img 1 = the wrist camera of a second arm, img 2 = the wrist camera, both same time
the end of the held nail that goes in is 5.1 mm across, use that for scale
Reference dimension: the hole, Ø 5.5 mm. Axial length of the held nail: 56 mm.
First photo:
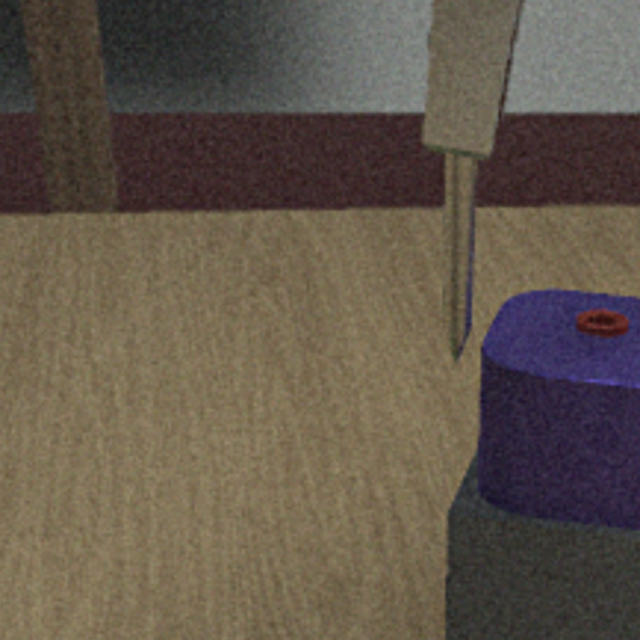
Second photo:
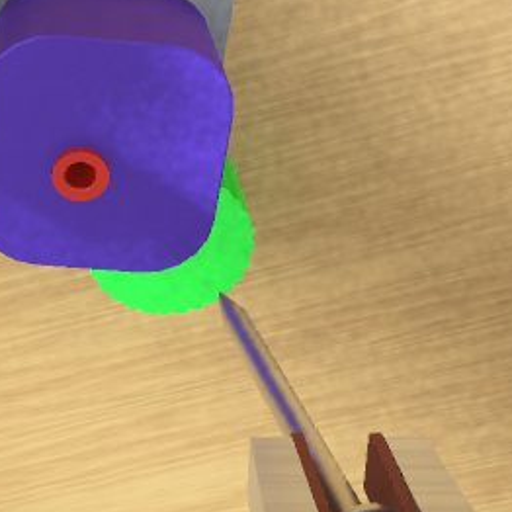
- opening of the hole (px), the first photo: (602, 319)
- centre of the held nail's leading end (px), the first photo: (456, 362)
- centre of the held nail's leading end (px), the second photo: (219, 293)
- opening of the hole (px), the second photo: (80, 176)
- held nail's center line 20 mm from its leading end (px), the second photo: (260, 363)
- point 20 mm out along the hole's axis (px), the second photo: (82, 241)
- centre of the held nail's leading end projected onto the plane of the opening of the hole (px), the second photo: (219, 292)
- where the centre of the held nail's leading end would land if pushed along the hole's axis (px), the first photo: (456, 363)
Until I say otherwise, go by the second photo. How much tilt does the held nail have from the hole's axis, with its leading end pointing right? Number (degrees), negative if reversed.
-11.3
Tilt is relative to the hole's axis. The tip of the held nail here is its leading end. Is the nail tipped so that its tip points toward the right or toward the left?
Its tip points toward the left.
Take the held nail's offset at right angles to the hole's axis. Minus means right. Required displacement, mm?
22.2 mm
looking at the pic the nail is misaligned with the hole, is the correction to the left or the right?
to the left
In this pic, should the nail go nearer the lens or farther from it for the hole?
Nearer
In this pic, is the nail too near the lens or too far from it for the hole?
Too far
